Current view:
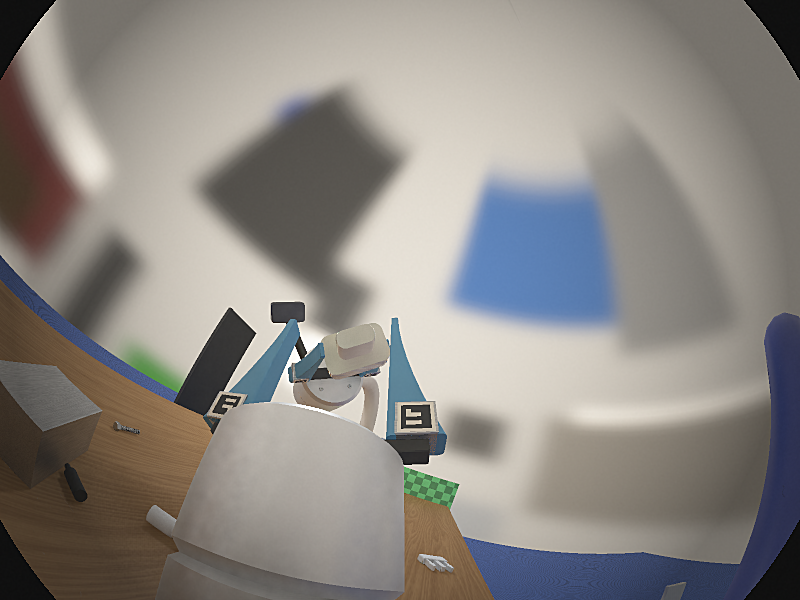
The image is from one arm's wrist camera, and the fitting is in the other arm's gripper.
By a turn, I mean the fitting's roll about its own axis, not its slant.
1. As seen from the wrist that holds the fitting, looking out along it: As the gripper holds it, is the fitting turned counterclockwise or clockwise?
clockwise
